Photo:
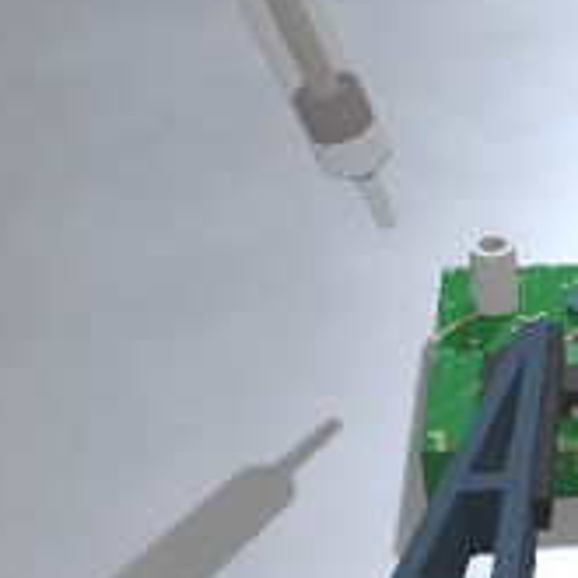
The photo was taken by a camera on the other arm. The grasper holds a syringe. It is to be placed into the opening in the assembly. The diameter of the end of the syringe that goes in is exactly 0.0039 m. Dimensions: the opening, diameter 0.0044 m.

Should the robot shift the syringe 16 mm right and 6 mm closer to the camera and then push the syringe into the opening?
Not yet. Tilt the syringe's back end 14° right and 6° farther from the camera, pivoting on its tip. Then make that move, and guide it straight in.
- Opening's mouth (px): (492, 244)
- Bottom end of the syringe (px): (389, 223)
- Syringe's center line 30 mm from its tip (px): (312, 62)
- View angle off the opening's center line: 58°
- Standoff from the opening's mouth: 2 mm
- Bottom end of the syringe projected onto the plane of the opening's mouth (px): (390, 232)
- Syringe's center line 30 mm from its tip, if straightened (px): (363, 44)
